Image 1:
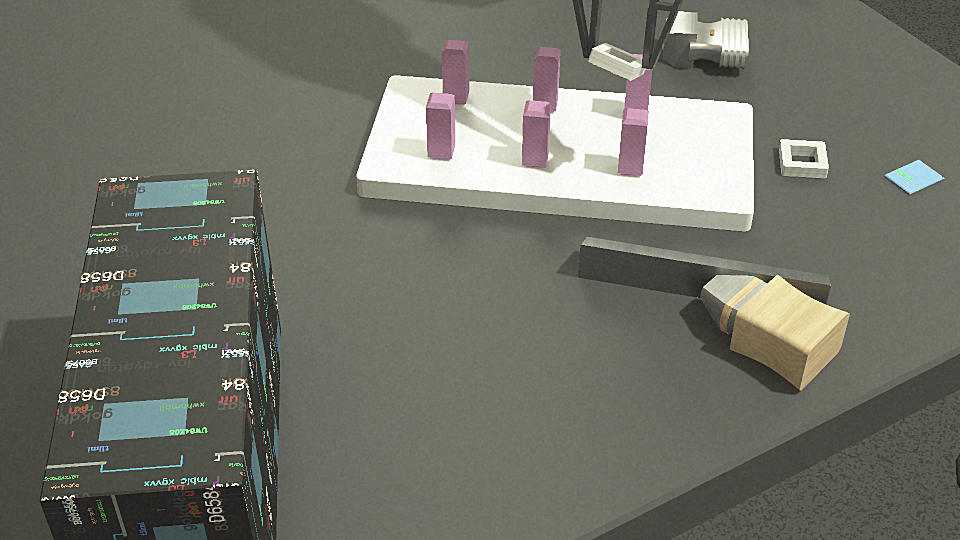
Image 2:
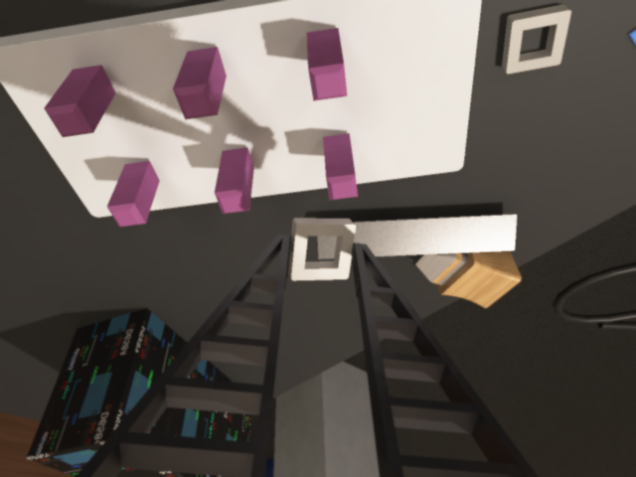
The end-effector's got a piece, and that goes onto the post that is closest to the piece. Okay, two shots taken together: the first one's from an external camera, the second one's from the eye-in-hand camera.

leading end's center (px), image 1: (615, 68)
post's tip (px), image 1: (635, 114)
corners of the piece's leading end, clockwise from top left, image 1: (586, 61), (600, 55), (643, 74), (631, 81)
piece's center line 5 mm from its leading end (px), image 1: (619, 57)
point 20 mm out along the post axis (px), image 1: (639, 75)
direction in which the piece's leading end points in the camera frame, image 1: [-0.32, 0.86, 0.40]
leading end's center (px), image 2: (318, 245)
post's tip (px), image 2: (342, 190)
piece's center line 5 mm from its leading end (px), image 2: (322, 251)
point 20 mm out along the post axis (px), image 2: (346, 227)
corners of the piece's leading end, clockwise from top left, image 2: (292, 217), (350, 218), (343, 271), (287, 272)
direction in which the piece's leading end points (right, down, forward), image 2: [-0.26, -0.38, 0.89]
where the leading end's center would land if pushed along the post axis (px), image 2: (316, 199)
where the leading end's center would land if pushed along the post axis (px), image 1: (611, 115)
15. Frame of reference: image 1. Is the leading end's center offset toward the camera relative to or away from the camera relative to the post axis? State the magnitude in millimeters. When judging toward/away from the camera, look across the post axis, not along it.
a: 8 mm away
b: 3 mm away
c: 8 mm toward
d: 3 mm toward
d
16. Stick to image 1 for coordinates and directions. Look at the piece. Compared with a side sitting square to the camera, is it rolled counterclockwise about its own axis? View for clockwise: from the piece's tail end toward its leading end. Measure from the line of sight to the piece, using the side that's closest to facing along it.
no
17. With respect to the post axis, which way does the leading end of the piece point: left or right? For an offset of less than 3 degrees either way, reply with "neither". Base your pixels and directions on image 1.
left
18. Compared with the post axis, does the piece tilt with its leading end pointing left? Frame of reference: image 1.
yes
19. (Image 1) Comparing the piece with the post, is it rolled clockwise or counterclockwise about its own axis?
clockwise
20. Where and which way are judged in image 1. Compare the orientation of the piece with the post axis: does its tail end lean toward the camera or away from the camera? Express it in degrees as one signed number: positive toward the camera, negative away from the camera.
-20.2
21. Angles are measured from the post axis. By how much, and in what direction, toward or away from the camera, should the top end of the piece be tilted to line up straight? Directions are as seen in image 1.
20.2° toward the camera
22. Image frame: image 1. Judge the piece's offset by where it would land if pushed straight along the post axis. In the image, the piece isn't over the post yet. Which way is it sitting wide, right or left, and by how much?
Left, 10 mm
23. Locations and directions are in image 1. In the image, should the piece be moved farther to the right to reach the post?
Yes
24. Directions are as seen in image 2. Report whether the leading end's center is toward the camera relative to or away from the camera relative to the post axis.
away
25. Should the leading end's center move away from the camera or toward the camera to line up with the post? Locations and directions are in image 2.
toward
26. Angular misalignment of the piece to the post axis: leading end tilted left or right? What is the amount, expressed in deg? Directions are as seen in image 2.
14.9 degrees left
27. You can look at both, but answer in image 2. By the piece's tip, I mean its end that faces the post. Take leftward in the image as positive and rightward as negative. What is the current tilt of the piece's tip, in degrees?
14.9°
